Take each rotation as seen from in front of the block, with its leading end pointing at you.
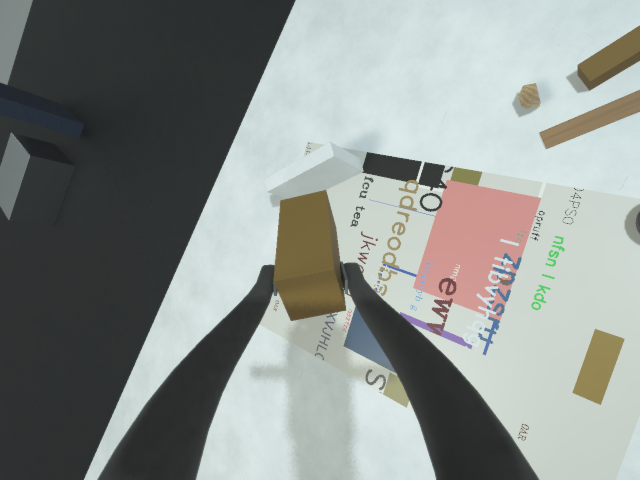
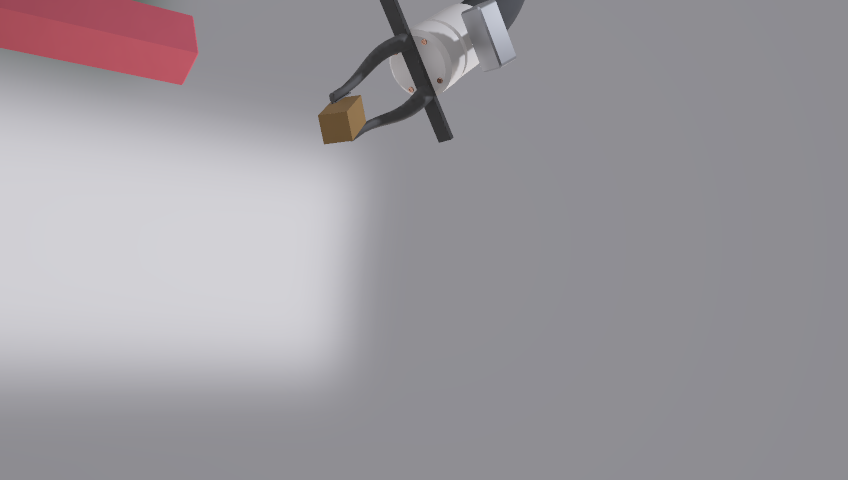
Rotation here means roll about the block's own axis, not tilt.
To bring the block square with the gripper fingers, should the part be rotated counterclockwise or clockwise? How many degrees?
counterclockwise, 13°

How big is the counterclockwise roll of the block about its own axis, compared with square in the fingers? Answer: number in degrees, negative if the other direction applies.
-13

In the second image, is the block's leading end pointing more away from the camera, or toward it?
toward
